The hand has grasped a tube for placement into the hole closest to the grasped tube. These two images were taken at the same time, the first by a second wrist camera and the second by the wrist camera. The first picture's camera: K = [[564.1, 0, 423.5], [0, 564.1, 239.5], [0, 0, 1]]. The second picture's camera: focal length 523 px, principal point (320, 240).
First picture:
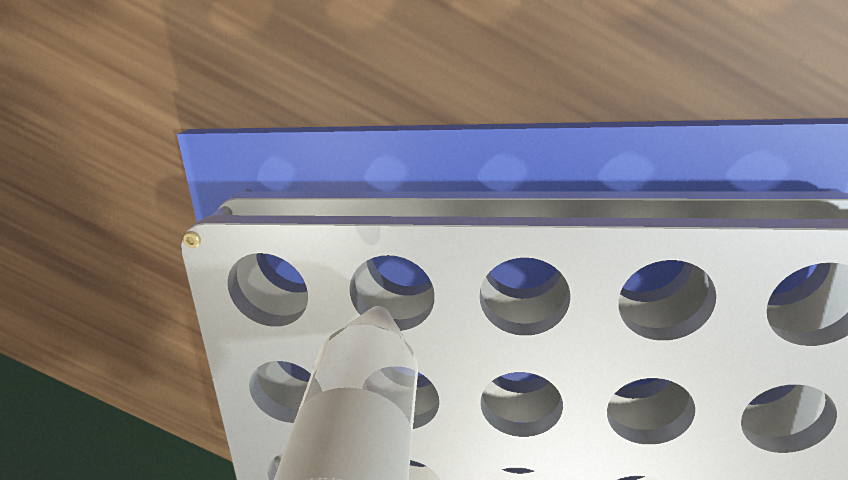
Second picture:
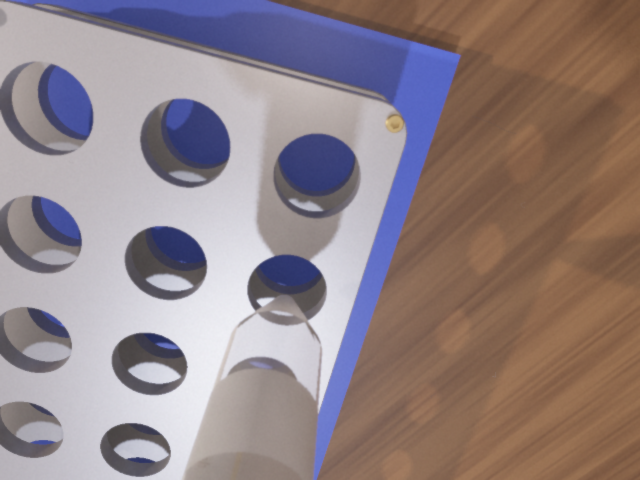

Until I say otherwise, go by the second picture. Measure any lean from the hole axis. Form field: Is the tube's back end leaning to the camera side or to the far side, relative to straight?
The back end leans 4° to the far side.
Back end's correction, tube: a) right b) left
a
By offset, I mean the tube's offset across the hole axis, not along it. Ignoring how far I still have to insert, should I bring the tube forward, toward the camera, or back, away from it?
I should bring it back.
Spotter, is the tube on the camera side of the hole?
Yes
